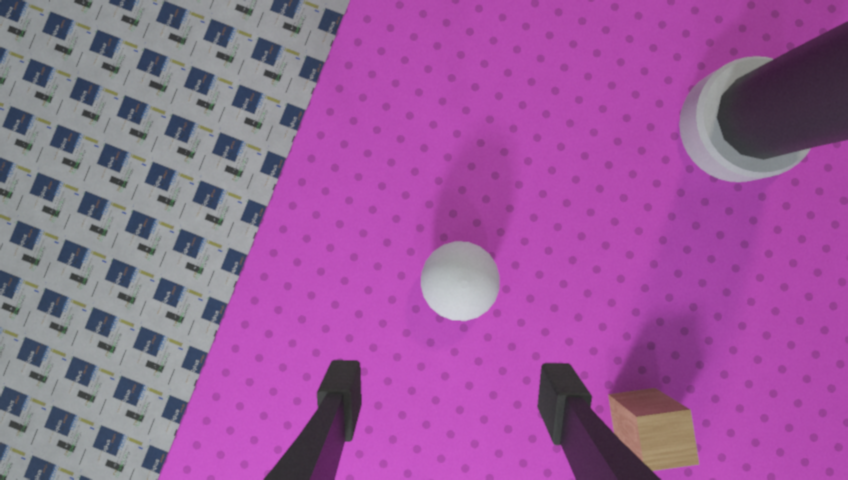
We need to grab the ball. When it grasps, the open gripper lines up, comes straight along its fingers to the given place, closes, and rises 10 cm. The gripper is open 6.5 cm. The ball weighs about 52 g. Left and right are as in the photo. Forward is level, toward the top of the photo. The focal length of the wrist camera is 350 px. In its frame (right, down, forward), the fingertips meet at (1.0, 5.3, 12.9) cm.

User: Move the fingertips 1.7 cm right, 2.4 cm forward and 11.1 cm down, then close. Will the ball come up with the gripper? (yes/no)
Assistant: yes

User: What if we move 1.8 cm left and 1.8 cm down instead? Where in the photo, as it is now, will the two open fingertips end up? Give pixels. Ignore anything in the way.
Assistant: (327, 366) and (482, 368)

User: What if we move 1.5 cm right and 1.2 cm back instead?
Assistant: (402, 415) and (579, 418)

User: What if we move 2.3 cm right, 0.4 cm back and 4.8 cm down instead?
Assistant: (425, 354) and (554, 356)

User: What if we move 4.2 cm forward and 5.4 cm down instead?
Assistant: (380, 262) and (505, 263)
